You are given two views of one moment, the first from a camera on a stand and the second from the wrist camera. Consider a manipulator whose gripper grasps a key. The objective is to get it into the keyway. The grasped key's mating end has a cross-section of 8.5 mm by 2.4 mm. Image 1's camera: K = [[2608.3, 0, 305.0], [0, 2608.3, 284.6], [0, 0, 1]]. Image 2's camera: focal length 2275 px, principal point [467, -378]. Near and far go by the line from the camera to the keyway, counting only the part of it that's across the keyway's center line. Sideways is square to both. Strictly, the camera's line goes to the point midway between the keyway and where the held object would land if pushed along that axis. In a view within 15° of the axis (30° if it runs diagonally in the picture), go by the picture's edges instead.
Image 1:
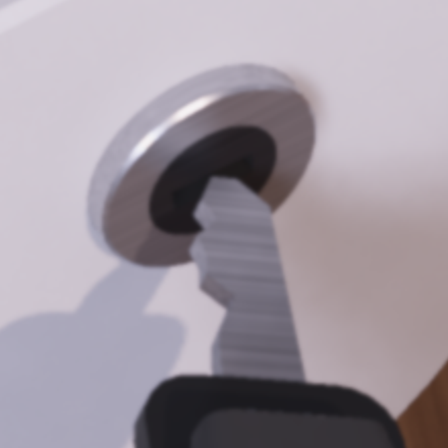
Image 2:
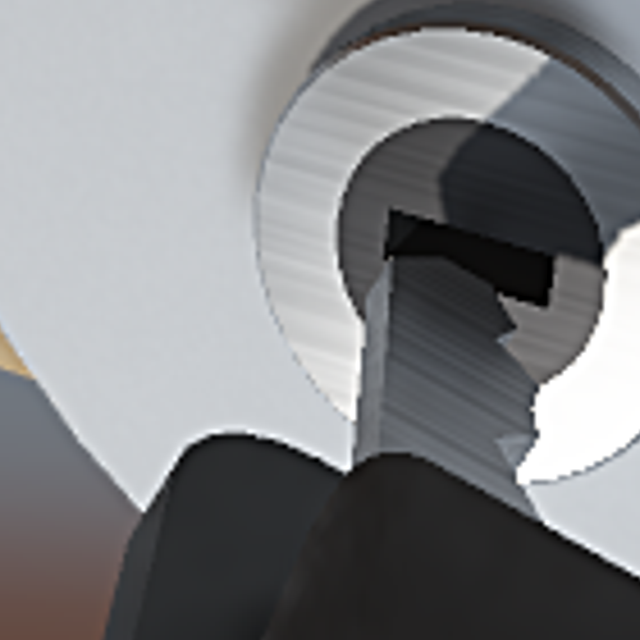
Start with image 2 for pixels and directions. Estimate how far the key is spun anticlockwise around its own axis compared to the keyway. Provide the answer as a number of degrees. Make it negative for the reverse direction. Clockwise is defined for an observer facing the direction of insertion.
-24
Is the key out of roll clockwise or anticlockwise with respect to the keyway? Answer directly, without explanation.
clockwise
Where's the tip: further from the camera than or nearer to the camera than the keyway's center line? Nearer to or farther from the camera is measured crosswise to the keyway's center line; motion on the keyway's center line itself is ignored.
further
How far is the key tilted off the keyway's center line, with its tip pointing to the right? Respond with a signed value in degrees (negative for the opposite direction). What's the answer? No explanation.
-18
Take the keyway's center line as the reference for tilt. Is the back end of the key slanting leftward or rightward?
It slants rightward.
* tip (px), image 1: [220, 185]
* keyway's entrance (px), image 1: [213, 180]
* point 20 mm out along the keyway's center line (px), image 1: [318, 322]
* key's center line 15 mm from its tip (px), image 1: [244, 309]
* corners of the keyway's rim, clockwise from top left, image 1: [171, 191], [252, 152], [253, 170], [174, 209]
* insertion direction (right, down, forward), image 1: [-0.51, -0.69, 0.52]
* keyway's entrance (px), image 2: [468, 257]
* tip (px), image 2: [455, 290]
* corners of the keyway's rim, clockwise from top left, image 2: [389, 207], [557, 256], [549, 309], [382, 259]
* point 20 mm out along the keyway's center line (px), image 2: [301, 437]
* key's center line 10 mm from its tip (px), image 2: [454, 393]
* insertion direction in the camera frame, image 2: [0.35, -0.12, 0.93]
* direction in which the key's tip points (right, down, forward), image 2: [0.00, -0.18, 0.98]
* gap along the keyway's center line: 2 mm
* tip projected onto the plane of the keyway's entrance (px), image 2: [467, 278]
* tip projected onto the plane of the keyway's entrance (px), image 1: [211, 174]
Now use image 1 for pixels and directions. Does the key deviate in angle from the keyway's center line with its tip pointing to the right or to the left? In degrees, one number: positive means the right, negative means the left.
20
